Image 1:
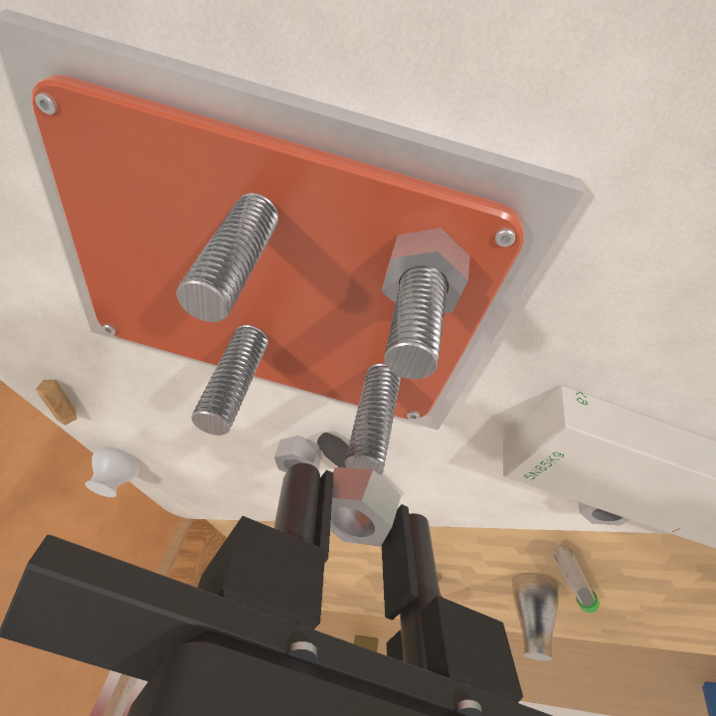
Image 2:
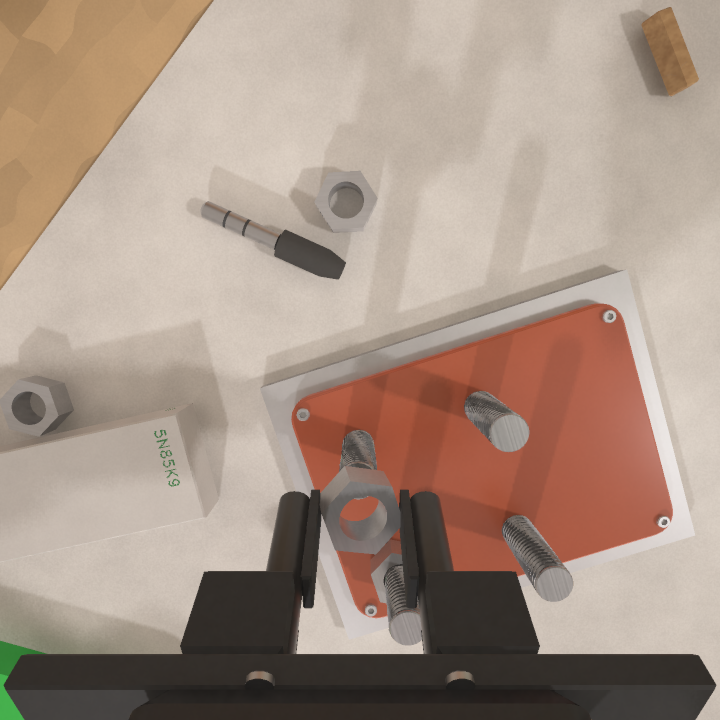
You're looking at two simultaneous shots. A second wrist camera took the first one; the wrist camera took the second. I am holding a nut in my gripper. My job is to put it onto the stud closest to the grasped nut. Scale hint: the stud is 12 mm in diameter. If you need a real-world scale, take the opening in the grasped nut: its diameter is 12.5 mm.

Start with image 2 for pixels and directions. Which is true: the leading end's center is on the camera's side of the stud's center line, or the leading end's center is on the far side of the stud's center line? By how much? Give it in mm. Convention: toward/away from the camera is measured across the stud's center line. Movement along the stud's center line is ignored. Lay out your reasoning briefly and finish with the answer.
Image 2: leading end at [356, 500], stud at [358, 481]
Image 1: leading end at [363, 491], stud at [363, 467]
Let g be the gap along the axis, d the offset away from image 2's camera, and s the offset to the right in image 2
s ≈ -0.3 mm
In image 2 it looks 5.2 mm out along the axis: 0.35 g + 0.94 d = 5.2
In image 1 it looks 6.2 mm out along the axis: 0.88 g - 0.44 d - 0.2 s = 6.2
Solving: g = 8.2 mm, d = 2.5 mm
Answer: 2.5 mm to the far side

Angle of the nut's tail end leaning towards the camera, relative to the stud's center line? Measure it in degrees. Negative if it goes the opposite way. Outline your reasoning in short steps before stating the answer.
If it were straight, the nut would be seen about 23° from end-on
It's seen about 28° from end-on
Its tail end leans 28 - 23 = 5° away from the camera, so its leading end points towards the camera
Answer: -5

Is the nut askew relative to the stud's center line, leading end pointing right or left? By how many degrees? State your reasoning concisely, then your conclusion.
Leading end at [356, 500]
10 mm back along its center line: [363, 518]
If it were straight, that would be at [356, 515]
The difference has a component of 6.8 px right
At about 3.88 px/mm, that's 6.8 / 3.88 = 1.8 mm
Its tail end leans asin(1.8 / 10) = 10° that way, so its leading end points left
Answer: 10° left
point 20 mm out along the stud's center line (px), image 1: [349, 534]
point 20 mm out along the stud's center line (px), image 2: [357, 509]
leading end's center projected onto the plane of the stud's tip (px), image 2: [356, 489]
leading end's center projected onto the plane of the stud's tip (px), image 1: [368, 465]

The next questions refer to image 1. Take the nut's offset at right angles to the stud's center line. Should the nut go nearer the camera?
No

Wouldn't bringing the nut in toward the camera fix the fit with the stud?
No

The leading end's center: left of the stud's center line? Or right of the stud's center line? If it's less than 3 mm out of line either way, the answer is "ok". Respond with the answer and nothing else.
ok

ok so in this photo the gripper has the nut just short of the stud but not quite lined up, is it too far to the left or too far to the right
too far to the right
